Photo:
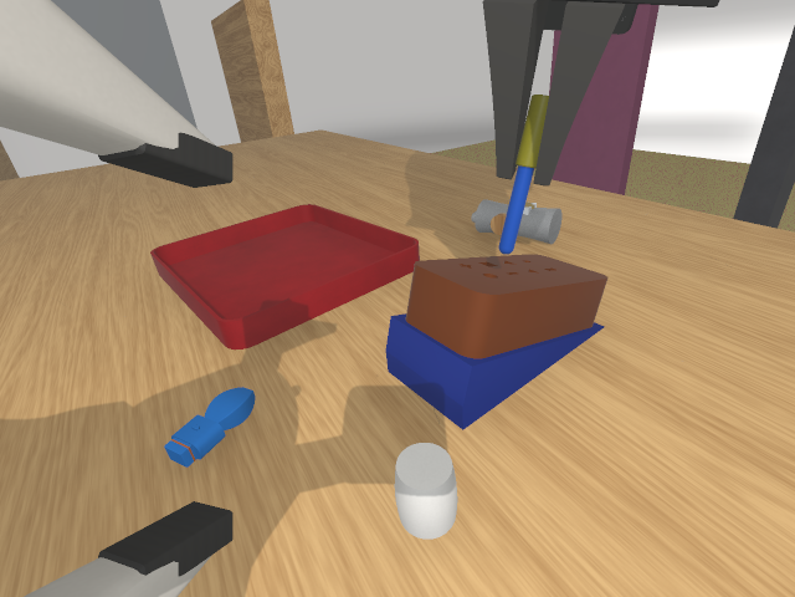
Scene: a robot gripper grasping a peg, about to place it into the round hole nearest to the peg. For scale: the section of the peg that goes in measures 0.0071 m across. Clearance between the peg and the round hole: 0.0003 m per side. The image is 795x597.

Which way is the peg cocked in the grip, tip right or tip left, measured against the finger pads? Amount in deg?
0 degrees
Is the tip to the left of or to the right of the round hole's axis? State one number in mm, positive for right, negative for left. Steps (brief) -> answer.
Tip at [504, 254], round hole at [490, 275]
Gap along the axis ≈ 12.4 mm
Pushed straight in, it lands at [498, 279]
Its miss has a component of 9.0 px right
Scale that way ≈ 2.1 px/mm
Offset = 9.0 / 2.1 = 4.3 mm
Answer: 4.3
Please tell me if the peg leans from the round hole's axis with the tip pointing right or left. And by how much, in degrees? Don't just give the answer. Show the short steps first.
Tip at [504, 254]
50 mm back along its center line: [532, 142]
If it were straight, that would be at [530, 142]
The difference has a component of 1.7 px right
At about 2.37 px/mm, that's 1.7 / 2.37 = 0.7 mm
Its rear end leans asin(0.7 / 50) = 1° that way, so its tip points left
Answer: 1 degree left
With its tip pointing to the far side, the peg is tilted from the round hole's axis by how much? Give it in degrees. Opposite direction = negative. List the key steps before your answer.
If it were straight, the peg would be seen about 79° from end-on
It's seen about 78° from end-on
Its rear end leans 79 - 78 = 1° to the near side, so its tip points to the far side
Answer: 1
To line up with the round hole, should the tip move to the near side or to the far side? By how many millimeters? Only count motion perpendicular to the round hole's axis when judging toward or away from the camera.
Hard to tell from this view: probably between 5.0 mm to the near side and 6.0 mm to the far side. A closer look or another angle would help.
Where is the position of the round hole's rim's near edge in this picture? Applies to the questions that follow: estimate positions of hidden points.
[489, 277]
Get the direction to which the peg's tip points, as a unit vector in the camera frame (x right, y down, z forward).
[-0.15, 0.93, 0.35]
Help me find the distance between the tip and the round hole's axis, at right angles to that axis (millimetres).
5.3
